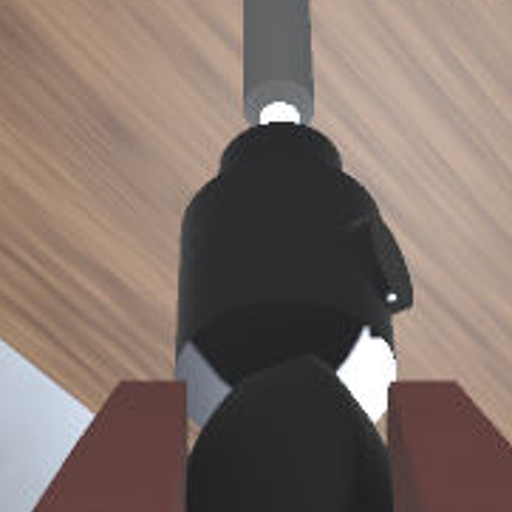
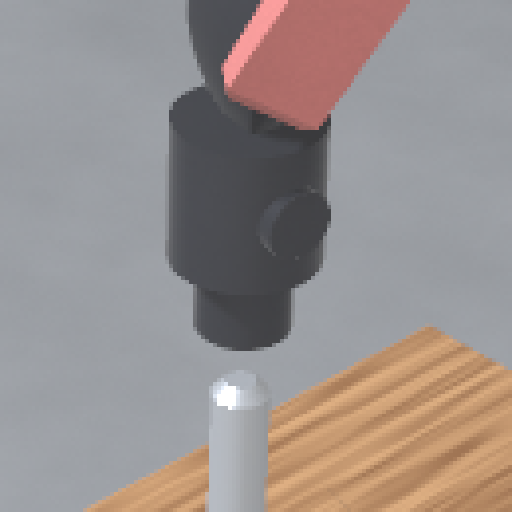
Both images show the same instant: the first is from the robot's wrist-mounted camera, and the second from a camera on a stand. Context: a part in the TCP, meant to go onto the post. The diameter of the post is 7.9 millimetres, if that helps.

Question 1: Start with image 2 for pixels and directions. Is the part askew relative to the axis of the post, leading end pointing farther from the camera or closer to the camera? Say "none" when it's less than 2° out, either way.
none
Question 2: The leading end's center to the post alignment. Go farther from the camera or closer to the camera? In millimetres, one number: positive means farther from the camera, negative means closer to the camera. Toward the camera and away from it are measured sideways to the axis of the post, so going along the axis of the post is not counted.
0.0
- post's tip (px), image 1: [279, 118]
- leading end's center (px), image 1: [280, 169]
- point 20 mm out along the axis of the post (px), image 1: [282, 239]
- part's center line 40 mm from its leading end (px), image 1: [287, 453]
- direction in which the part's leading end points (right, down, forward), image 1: [0.00, -0.71, 0.70]
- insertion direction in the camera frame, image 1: [0.00, -0.71, 0.70]
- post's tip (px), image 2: [240, 380]
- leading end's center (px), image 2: [242, 324]
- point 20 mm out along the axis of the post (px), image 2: [245, 250]
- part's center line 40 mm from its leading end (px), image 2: [252, 55]
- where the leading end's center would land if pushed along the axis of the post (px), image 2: [240, 380]
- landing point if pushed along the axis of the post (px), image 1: [279, 118]
